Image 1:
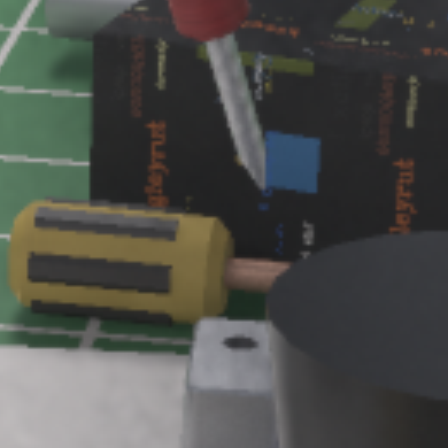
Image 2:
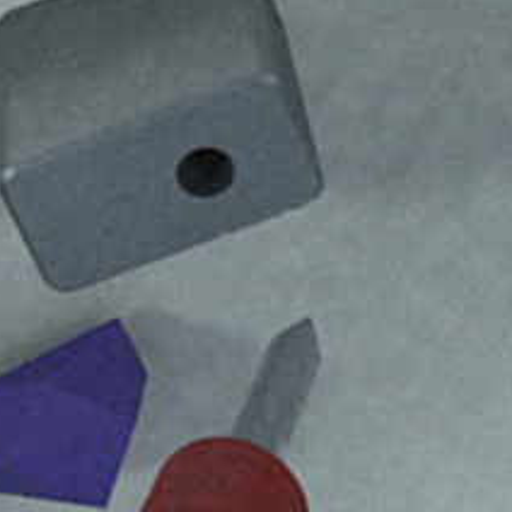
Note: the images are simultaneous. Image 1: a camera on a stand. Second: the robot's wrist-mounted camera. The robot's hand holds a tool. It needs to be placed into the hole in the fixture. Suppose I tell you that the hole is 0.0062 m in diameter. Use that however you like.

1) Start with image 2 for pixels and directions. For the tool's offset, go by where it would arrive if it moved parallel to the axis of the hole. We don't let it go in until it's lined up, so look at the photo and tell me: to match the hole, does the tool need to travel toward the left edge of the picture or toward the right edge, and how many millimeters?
Toward the left edge, 7.2 mm
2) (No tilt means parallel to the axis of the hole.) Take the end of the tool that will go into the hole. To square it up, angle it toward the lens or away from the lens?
Toward the lens
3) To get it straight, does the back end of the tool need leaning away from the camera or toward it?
Away from the camera
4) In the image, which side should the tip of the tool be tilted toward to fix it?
Left
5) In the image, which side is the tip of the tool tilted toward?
Right
